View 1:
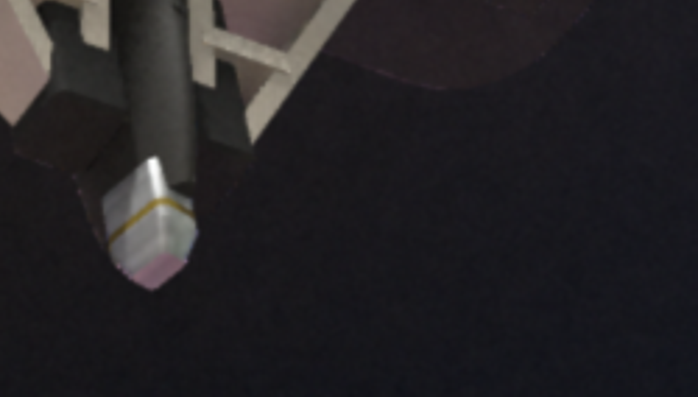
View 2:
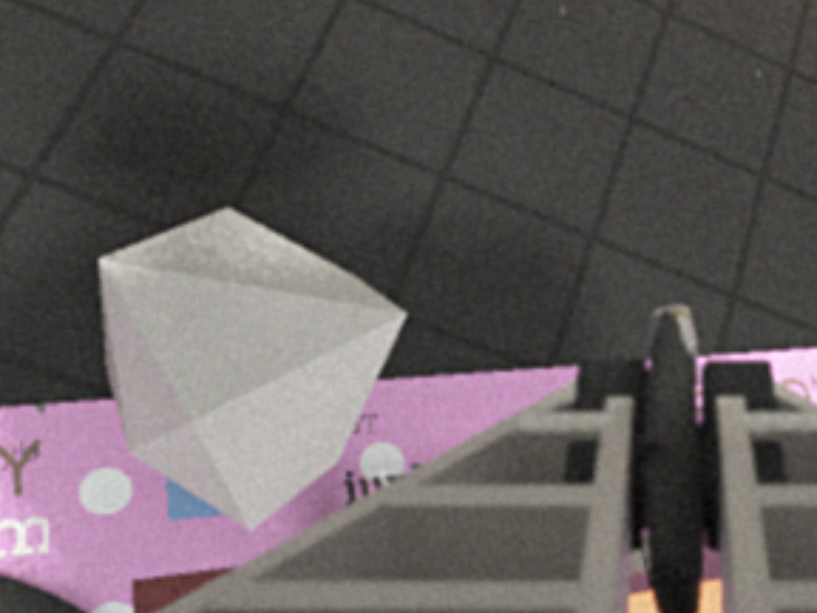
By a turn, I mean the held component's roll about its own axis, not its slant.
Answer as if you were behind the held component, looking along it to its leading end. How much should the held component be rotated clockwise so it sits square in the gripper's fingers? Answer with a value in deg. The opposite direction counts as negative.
12

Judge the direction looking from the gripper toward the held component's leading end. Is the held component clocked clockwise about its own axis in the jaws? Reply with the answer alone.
no

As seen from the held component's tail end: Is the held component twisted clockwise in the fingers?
no
